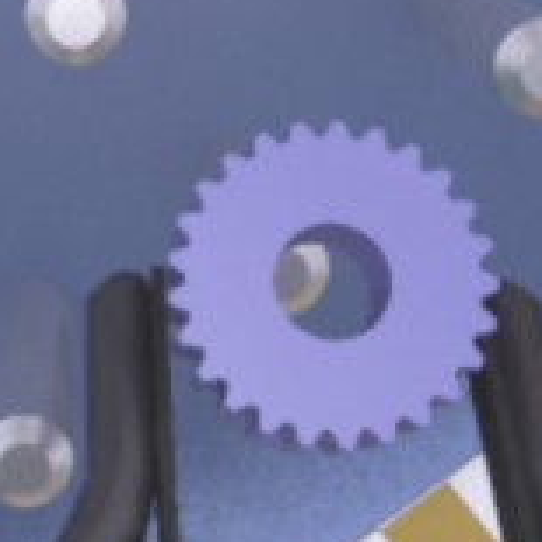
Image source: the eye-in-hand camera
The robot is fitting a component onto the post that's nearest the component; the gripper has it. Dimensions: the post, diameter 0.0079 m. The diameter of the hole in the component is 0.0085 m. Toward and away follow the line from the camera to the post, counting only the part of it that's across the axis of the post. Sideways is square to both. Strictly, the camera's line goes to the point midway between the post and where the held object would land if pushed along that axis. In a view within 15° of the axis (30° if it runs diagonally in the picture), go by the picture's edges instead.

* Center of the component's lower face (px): (314, 299)
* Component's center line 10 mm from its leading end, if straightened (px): (333, 339)
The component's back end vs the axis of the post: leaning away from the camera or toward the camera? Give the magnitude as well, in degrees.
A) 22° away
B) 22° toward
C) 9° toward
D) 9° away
B
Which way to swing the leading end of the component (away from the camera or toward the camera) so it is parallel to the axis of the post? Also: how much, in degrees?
22° toward
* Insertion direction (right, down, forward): [0.04, -0.14, 0.99]
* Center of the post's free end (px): (281, 274)
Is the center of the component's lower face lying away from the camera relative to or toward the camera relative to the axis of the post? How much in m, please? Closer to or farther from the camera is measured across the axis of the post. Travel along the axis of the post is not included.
0.0009 m away
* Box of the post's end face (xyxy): [253, 247, 309, 301]
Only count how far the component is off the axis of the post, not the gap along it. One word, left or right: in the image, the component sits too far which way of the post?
right
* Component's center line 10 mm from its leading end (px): (331, 282)
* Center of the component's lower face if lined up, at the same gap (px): (290, 296)
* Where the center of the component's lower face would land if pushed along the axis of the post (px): (304, 277)
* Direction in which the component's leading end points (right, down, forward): [0.05, 0.27, 0.96]
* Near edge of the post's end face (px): (270, 250)
